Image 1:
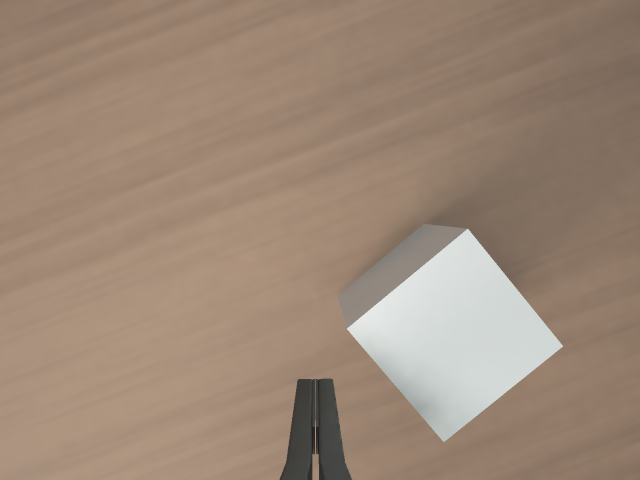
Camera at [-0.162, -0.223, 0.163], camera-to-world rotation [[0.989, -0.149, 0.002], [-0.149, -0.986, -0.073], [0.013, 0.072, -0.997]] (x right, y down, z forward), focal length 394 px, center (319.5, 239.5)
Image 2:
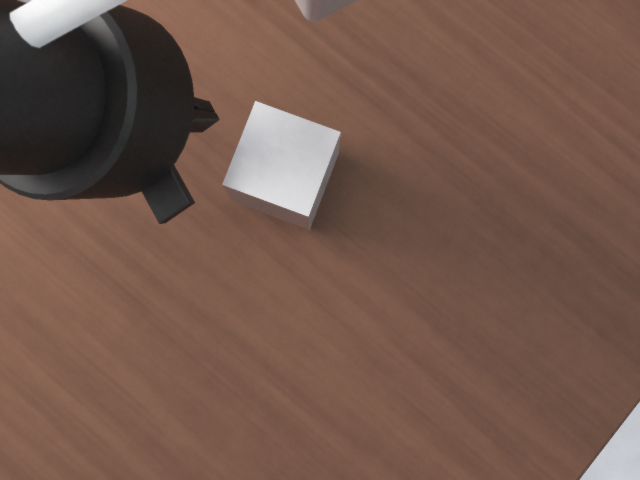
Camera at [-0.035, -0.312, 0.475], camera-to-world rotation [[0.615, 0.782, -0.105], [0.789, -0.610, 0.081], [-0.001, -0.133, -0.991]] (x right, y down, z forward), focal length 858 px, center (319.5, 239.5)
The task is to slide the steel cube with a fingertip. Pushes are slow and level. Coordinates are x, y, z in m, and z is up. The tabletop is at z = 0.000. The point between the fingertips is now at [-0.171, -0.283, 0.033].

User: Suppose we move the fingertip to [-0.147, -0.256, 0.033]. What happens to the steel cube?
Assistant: It slides, and turns clockwise by about 25° (seen from above).
